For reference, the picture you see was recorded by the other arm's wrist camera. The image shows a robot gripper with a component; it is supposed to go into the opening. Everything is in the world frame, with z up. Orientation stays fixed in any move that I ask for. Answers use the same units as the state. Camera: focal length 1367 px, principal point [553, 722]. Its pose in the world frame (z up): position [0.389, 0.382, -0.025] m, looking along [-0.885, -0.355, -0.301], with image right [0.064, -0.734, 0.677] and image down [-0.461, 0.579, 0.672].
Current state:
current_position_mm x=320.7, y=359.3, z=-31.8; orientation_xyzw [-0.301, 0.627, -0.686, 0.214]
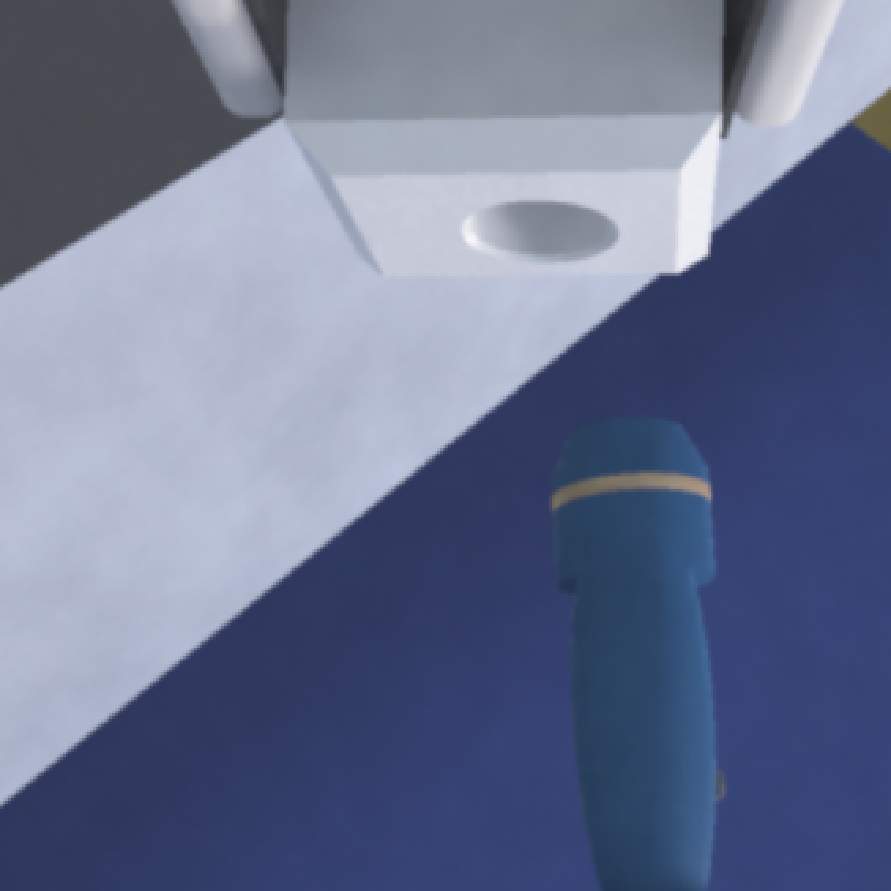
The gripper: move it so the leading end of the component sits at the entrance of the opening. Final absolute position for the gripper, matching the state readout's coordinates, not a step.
x=318.8, y=351.2, z=-47.5
